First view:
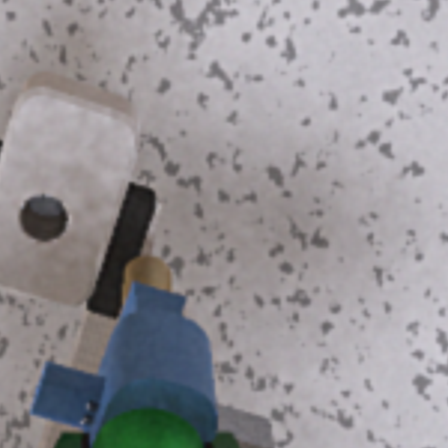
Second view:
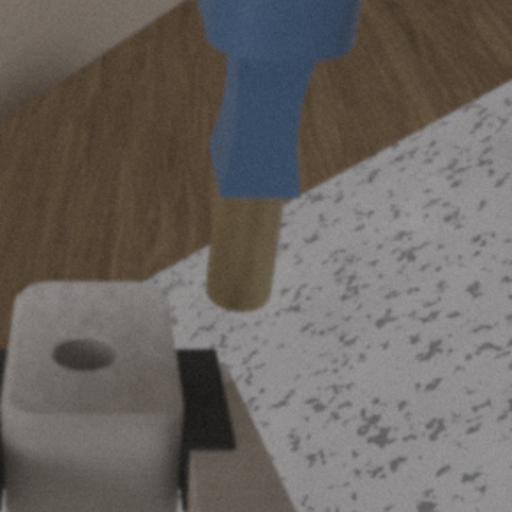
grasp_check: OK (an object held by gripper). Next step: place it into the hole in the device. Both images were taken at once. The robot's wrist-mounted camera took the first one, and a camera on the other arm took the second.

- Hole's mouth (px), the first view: [43, 218]
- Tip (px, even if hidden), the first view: [147, 276]
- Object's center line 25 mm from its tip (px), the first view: [147, 342]
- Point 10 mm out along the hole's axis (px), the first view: [41, 233]
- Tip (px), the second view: [237, 293]
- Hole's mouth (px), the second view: [84, 352]
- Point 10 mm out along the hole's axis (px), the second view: [84, 289]
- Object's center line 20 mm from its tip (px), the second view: [254, 160]
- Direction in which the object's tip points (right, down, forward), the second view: [-0.01, 0.81, 0.59]
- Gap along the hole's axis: 10.3 mm
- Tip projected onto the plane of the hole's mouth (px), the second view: [232, 359]
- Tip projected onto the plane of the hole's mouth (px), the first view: [145, 260]
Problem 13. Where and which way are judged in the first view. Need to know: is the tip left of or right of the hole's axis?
Right
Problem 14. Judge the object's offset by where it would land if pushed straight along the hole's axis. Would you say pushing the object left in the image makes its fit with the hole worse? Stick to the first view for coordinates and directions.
No
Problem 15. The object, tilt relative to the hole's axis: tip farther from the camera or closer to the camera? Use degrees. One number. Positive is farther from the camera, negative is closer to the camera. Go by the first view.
-8
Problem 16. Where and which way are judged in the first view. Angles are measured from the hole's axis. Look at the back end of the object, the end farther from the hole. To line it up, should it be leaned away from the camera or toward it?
Toward it
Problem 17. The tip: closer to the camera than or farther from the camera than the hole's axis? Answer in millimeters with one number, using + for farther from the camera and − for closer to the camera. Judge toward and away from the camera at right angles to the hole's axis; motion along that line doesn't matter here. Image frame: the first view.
+7.0
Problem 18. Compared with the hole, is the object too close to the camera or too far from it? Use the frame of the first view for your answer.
Too far
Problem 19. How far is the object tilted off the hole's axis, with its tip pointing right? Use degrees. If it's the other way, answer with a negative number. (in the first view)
+1
